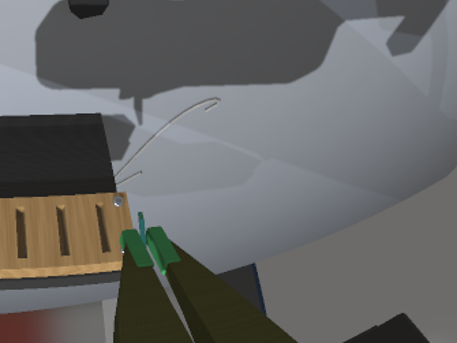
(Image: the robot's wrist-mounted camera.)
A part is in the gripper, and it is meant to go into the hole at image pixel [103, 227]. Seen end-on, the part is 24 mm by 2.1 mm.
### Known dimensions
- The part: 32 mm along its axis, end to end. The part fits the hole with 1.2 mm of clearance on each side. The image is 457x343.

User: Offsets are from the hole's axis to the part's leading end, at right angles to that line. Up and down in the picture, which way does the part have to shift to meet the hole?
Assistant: Up
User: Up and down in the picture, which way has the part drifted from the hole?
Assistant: Down
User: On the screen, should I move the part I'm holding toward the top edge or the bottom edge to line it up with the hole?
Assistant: top
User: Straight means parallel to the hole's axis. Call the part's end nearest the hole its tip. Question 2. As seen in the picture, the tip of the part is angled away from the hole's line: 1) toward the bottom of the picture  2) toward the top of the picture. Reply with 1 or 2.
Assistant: 2
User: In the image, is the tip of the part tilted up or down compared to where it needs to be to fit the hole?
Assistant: up
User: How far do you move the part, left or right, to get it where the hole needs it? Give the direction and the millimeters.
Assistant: 17.1 mm left
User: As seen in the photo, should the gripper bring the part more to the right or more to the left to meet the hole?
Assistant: It should bring it more to the left.
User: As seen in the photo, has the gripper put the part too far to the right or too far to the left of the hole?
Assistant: It has put it too far to the right.
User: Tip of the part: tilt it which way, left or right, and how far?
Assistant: 20° to the left
